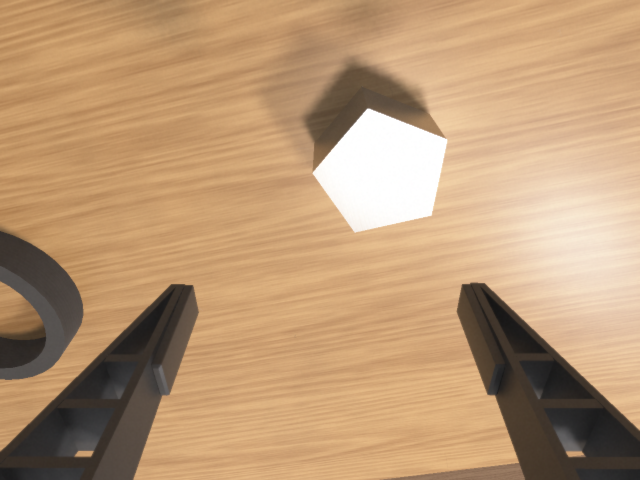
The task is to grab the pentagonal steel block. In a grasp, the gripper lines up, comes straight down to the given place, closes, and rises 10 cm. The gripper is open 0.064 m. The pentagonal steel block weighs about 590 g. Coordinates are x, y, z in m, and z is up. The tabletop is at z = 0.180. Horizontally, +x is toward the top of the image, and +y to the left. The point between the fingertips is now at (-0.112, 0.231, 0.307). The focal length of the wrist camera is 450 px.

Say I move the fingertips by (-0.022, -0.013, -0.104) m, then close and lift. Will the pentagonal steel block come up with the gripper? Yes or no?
No

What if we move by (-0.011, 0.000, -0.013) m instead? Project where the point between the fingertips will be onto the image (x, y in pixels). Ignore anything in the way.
(326, 298)

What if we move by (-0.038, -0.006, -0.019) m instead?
(344, 352)

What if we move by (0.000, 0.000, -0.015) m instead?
(326, 262)

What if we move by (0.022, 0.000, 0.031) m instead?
(328, 317)
